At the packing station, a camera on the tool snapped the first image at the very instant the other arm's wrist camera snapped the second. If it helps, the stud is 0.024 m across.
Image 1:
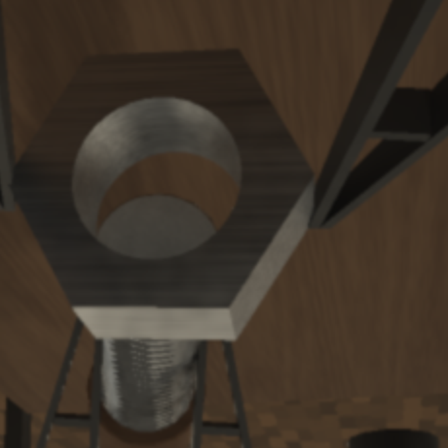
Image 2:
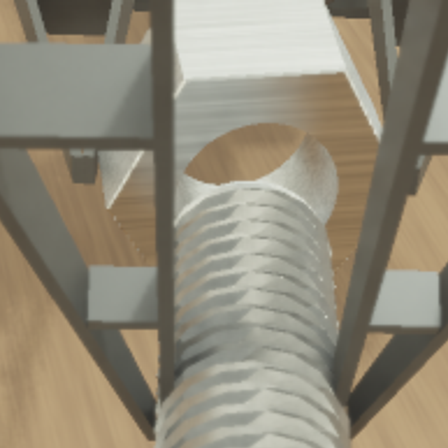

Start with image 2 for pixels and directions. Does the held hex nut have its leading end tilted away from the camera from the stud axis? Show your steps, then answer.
Leading end at (256, 198)
20 mm back along its center line: (235, 119)
If it were straight, that would be at (253, 130)
The difference has a component of 13.4 px toward the camera
At about 6.19 px/mm, that's 13.4 / 6.19 = 2.2 mm
Its tail end leans asin(2.2 / 20) = 6° that way, so its leading end points away from the camera
Answer: Yes
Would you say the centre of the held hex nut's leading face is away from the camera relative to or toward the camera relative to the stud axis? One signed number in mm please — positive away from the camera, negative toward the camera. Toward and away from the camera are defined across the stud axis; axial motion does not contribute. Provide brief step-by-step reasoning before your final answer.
Image 2: leading end at (256, 198), stud at (245, 254)
Image 1: leading end at (170, 223), stud at (157, 252)
Let g be the gap along the axis, d the offset away from image 2's camera, and s the offset to the right in image 2
s ≈ 1.8 mm
In image 2 it looks 7.7 mm out along the axis: 0.54 g - 0.84 d + 0.01 s = 7.7
In image 1 it looks 4.8 mm out along the axis: 0.38 g + 0.92 d - 0.06 s = 4.8
Solving: g = 13.7 mm, d = -0.3 mm
Answer: -0.3
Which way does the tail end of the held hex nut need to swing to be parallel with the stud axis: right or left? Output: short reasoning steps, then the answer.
Leading end at (256, 198)
20 mm back along its center line: (235, 119)
If it were straight, that would be at (253, 130)
The difference has a component of 17.4 px left
At about 6.41 px/mm, that's 17.4 / 6.41 = 2.7 mm
Its tail end leans asin(2.7 / 20) = 8° that way, so its leading end points right
Answer: Right
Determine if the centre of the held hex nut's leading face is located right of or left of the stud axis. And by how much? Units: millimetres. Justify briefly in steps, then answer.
Leading end at (256, 198), stud at (245, 254)
Gap along the axis ≈ 13.8 mm
Pushed straight on, it lands at (258, 251)
Its miss has a component of 12.9 px right
Scale that way ≈ 7.12 px/mm
Offset = 12.9 / 7.12 = 1.8 mm
Answer: Right, 1.8 mm
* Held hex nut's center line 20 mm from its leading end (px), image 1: (155, 178)
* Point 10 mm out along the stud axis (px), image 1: (159, 229)
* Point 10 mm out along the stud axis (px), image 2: (244, 215)
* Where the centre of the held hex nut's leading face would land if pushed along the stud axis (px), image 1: (167, 255)
